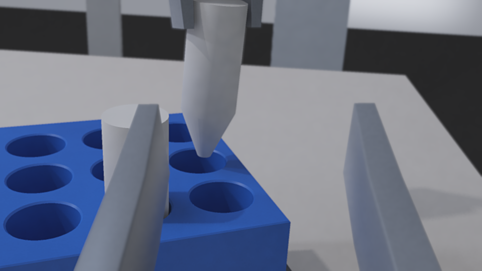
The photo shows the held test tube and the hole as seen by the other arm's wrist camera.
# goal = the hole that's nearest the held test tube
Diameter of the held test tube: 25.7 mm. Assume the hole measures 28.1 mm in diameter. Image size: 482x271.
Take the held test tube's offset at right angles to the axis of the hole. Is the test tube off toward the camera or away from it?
toward
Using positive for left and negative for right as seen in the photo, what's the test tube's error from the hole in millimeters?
-3.0 mm
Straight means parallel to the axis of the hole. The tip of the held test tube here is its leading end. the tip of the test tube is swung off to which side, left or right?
left
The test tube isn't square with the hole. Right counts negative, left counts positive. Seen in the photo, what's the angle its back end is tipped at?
-3°
